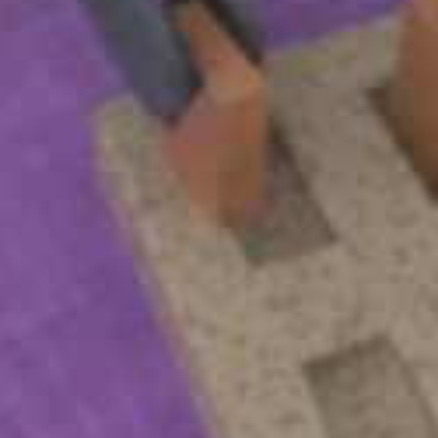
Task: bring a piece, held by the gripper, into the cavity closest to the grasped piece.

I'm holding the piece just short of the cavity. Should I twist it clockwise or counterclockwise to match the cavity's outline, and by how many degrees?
Clockwise, 8.9 degrees.
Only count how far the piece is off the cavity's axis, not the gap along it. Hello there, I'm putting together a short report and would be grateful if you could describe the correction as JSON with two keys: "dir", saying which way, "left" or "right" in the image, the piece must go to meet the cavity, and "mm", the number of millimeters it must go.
{"dir": "right", "mm": 9.4}
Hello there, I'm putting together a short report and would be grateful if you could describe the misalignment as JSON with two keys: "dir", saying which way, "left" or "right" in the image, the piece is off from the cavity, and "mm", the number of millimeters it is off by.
{"dir": "left", "mm": 9.4}
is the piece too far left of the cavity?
yes
